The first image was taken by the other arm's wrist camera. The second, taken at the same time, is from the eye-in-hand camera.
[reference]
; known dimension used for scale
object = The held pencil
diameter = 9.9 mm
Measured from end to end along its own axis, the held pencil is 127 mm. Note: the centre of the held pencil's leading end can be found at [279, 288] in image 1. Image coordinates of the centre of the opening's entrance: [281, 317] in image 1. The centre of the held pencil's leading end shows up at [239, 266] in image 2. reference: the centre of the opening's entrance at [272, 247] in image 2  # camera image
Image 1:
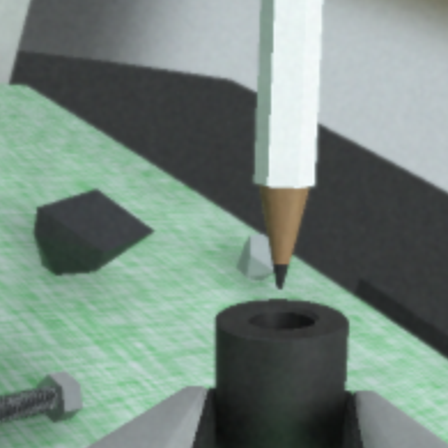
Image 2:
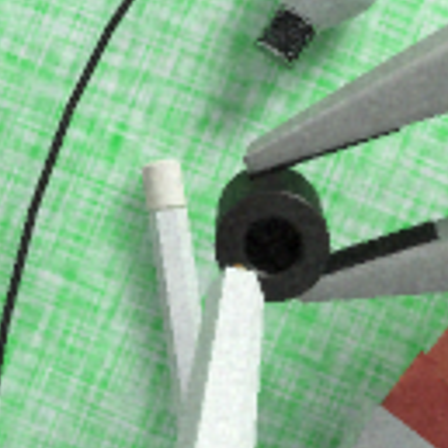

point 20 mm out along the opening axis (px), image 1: [284, 196]
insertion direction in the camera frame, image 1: [-0.01, 0.93, 0.37]
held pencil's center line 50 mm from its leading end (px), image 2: [228, 350]
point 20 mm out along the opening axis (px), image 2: [275, 276]
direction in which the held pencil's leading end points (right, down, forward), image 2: [0.07, -0.42, 0.91]
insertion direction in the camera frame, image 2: [0.04, -0.43, 0.90]
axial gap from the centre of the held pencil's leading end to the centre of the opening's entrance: 3.0 mm
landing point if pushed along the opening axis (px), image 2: [239, 262]
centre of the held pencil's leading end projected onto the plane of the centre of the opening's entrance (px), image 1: [279, 305]
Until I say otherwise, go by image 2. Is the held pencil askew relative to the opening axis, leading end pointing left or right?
right
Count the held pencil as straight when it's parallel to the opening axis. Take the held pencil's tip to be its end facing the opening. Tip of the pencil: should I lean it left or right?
Left.
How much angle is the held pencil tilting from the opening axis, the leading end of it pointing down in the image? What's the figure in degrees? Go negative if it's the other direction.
0.6
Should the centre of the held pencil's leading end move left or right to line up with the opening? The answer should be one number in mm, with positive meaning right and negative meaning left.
6.2
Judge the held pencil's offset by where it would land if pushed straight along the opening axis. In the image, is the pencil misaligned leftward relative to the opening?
Yes
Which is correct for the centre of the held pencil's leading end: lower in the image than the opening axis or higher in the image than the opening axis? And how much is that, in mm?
lower, 3.0 mm
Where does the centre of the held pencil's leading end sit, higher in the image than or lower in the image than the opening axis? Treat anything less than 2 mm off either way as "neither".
lower
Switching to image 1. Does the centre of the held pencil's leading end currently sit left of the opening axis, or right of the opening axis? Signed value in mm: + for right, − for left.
-0.5
